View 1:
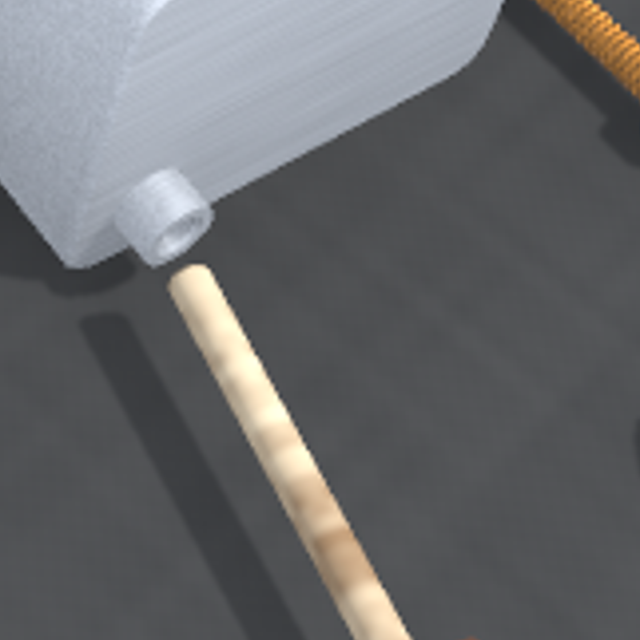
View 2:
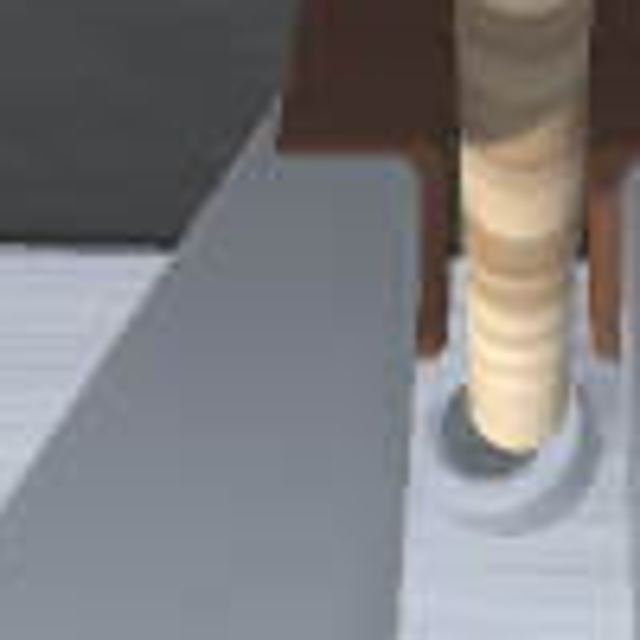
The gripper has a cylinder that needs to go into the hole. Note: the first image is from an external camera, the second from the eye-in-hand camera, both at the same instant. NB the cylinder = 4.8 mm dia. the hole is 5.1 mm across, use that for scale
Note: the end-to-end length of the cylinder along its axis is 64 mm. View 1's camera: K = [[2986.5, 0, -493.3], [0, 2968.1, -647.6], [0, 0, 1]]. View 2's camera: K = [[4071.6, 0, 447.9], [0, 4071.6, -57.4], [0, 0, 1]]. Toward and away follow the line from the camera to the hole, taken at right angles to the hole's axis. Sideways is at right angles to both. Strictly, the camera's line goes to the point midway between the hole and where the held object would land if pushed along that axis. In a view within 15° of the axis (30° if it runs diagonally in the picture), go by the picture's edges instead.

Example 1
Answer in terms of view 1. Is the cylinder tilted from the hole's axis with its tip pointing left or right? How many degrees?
10.9° right

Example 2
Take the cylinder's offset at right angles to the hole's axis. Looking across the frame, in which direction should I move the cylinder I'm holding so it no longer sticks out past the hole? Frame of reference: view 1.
To the right.

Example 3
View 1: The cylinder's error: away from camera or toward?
Toward the camera.

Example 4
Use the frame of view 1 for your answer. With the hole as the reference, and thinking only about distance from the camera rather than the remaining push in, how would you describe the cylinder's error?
Closer to the camera than the target
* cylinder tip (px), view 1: (185, 274)
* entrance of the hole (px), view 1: (179, 236)
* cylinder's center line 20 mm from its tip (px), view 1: (276, 443)
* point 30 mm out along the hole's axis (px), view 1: (367, 464)
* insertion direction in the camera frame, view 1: [-0.50, -0.59, 0.64]
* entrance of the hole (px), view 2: (488, 422)
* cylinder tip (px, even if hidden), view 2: (518, 404)
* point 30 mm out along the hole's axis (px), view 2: (344, 267)
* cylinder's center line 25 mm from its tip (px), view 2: (520, 262)
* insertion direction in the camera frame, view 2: [0.22, 0.33, 0.92]
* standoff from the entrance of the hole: 3.9 mm
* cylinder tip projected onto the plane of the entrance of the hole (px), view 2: (534, 422)
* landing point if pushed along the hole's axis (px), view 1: (162, 246)

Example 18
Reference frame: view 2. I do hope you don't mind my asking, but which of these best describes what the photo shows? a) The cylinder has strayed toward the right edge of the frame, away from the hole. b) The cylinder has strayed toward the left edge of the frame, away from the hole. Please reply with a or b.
a
